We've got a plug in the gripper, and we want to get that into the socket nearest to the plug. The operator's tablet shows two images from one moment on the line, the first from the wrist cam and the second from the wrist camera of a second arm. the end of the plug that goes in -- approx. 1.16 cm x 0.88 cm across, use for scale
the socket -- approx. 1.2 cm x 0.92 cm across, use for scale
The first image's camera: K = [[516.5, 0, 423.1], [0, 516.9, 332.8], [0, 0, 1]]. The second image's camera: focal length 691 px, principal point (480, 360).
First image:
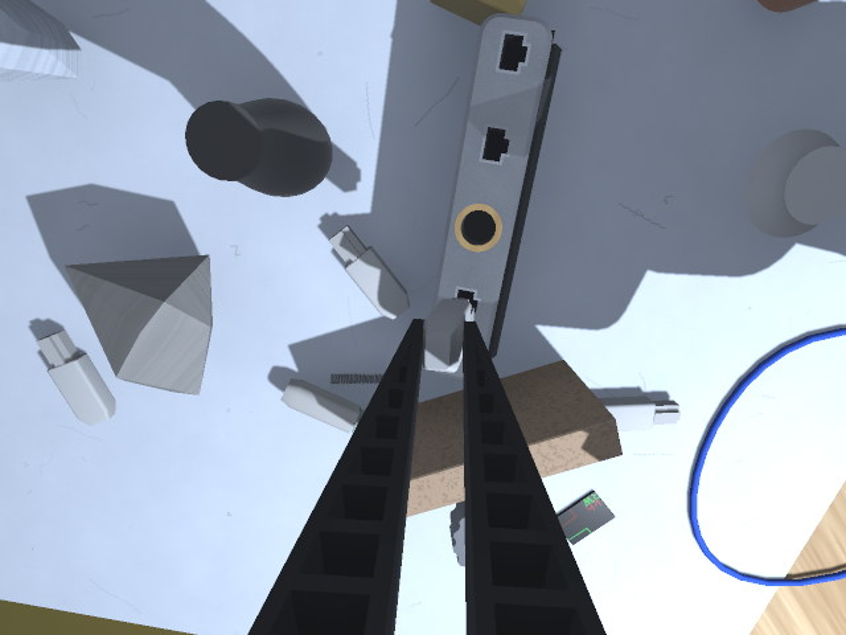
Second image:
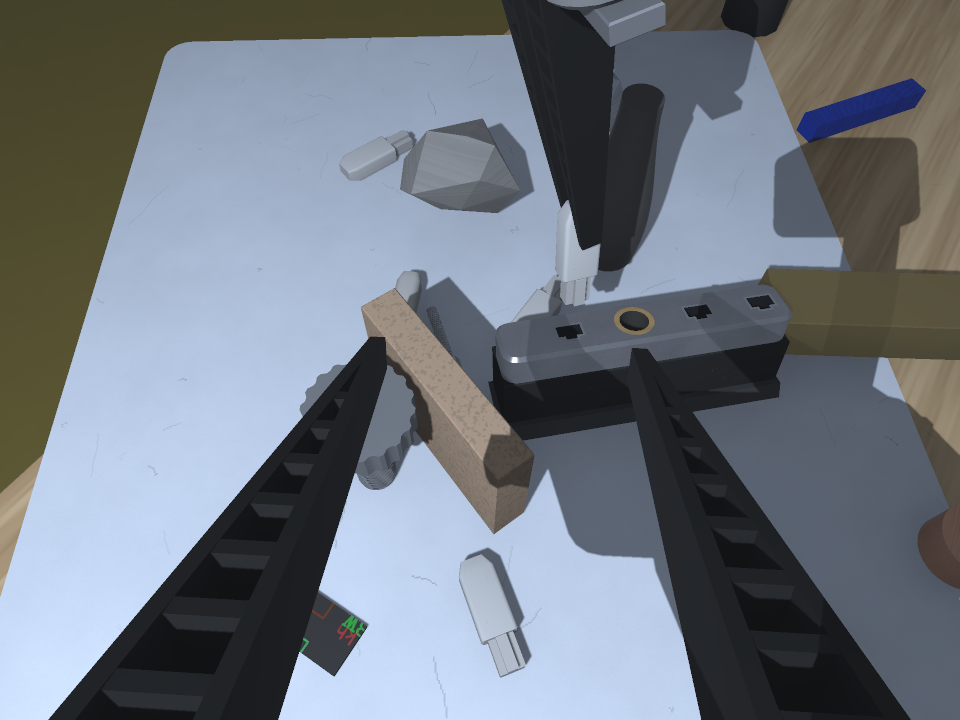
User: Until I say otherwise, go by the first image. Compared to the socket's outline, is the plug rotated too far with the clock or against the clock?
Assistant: against

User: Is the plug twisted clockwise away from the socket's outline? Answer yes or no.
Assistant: No

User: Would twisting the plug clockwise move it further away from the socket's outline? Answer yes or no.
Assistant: No

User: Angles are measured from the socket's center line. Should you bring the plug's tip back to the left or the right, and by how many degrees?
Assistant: The left, 2°

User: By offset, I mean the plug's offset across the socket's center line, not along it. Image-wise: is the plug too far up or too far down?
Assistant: Too far up

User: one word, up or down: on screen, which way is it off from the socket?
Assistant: up

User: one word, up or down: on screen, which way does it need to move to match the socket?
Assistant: down
